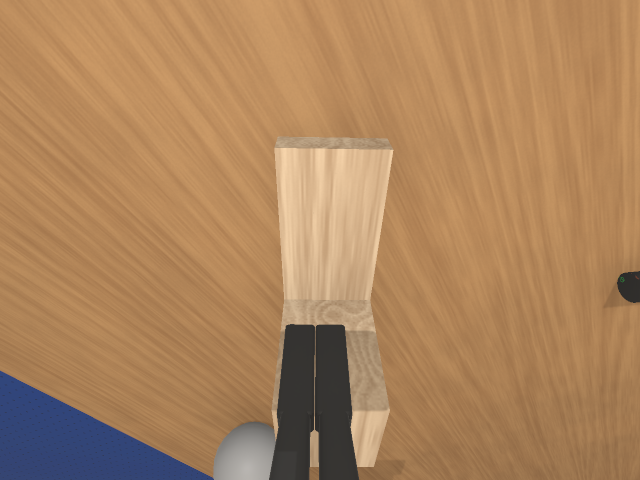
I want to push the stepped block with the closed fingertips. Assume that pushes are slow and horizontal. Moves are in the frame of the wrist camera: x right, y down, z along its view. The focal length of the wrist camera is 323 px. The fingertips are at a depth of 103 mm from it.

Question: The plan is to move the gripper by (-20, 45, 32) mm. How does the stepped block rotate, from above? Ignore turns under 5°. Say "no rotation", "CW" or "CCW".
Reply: CCW

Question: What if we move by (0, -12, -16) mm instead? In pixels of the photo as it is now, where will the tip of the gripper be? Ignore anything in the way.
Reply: (314, 308)

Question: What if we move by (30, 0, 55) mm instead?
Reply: (378, 302)

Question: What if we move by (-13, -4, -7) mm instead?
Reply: (271, 326)

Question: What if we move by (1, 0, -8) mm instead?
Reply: (317, 342)

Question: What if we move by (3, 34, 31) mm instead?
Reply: (324, 394)

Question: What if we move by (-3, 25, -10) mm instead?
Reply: (302, 429)

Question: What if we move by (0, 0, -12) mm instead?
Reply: (314, 347)
